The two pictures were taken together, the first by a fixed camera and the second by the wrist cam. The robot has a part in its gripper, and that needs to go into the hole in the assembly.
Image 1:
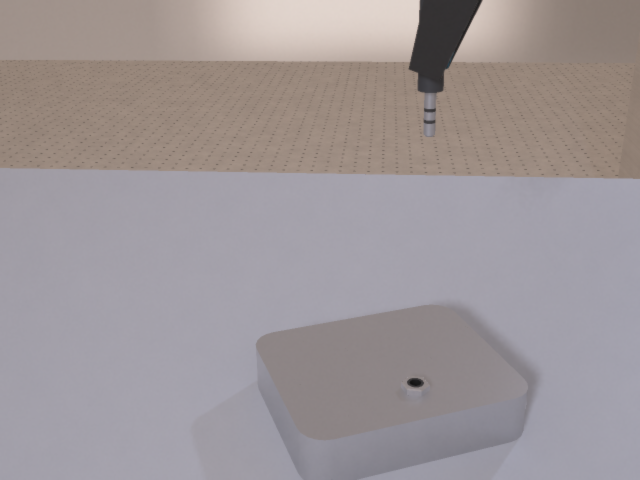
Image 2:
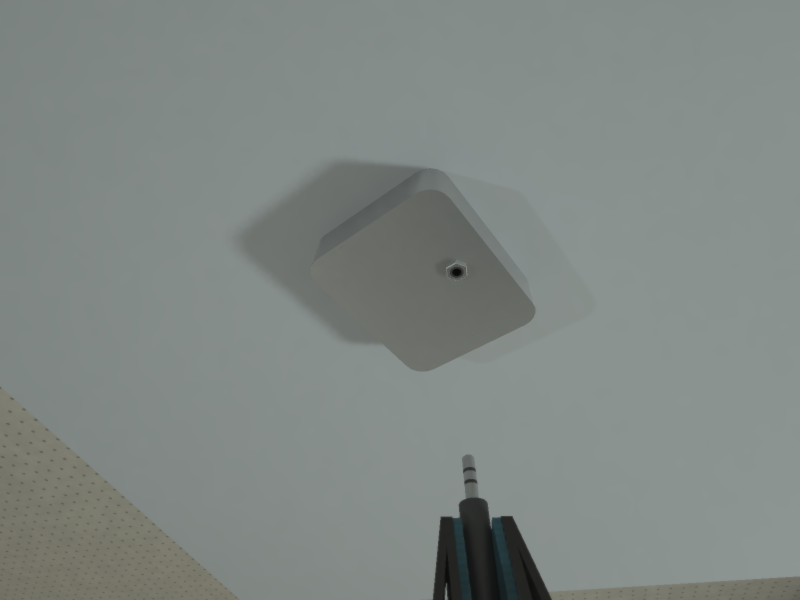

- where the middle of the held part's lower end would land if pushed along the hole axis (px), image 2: (455, 271)
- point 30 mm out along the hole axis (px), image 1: (418, 305)
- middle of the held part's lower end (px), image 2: (467, 456)
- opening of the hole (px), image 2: (456, 272)

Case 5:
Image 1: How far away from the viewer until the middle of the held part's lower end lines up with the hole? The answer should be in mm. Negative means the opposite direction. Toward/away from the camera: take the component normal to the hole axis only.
-1

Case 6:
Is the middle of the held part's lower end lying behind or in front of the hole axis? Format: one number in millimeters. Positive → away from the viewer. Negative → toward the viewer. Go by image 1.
1
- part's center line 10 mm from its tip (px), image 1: (430, 103)
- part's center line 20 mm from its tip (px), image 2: (475, 527)
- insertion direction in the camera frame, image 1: [0.01, 0.92, 0.40]
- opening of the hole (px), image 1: (415, 382)

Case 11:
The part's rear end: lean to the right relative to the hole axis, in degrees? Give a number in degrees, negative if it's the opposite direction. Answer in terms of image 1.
-1
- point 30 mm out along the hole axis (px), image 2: (460, 320)
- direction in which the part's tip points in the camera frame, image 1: [0.03, 0.90, 0.43]
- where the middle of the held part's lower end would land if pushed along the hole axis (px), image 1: (417, 381)
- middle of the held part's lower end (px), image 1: (429, 135)
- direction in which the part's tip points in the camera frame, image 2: [-0.01, -0.63, 0.77]

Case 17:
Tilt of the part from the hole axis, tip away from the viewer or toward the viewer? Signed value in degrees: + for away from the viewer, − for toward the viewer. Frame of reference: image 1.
2

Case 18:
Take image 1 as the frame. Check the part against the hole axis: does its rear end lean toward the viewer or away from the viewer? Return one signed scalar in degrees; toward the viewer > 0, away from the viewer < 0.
2
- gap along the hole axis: 88 mm
